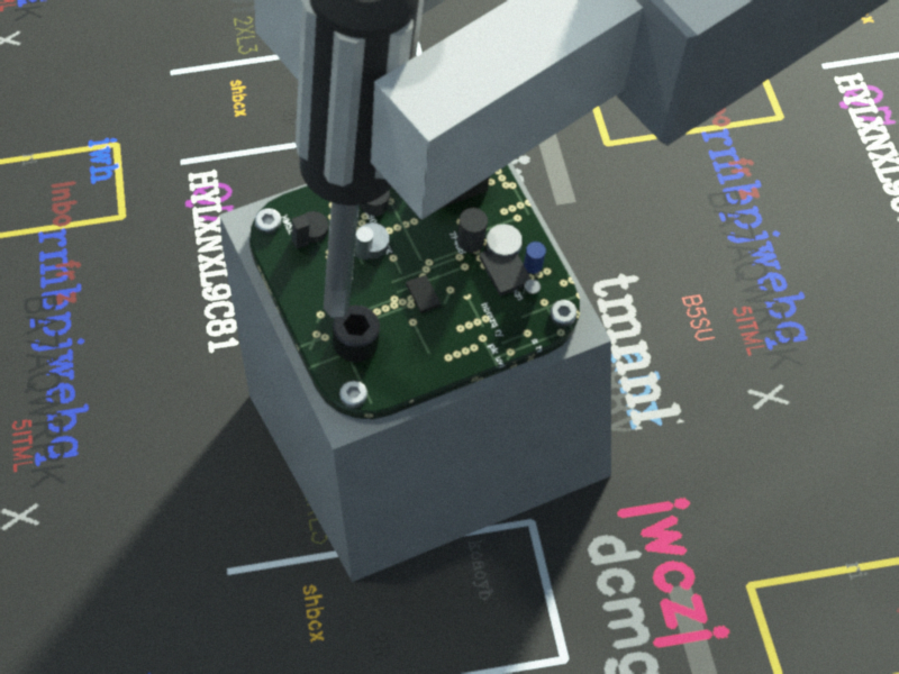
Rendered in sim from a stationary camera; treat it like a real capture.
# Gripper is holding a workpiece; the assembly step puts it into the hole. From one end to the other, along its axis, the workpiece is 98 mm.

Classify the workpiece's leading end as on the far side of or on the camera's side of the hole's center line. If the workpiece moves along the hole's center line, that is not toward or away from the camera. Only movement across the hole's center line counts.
camera's side

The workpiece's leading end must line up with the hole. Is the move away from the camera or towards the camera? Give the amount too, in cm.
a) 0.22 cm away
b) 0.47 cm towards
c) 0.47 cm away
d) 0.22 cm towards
a

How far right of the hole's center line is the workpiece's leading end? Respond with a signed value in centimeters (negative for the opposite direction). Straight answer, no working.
-0.41

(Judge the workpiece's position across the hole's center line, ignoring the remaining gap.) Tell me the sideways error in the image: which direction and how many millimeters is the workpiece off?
Left, 4.1 mm

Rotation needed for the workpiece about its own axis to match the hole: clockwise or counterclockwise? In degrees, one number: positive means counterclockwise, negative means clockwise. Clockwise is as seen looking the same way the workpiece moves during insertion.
-13

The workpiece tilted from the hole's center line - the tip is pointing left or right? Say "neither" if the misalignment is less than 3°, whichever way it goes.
neither

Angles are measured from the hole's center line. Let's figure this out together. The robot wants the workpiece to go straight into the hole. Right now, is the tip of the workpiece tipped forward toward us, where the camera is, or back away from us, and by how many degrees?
Forward toward us, 2 degrees.

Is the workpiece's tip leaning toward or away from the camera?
It's leaning toward the camera.
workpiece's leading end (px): [336, 308]
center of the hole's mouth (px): [356, 324]
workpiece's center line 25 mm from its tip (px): [342, 236]
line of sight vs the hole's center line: 29°

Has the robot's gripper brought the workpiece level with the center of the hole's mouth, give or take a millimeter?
no
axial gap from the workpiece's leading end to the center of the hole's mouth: 1.02 cm
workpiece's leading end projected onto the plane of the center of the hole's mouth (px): [335, 333]
